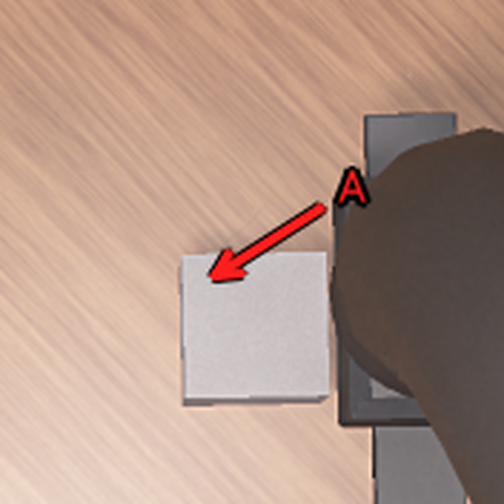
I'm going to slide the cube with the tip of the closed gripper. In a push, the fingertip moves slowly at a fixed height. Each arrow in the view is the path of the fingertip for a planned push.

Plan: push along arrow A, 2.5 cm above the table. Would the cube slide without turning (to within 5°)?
No.
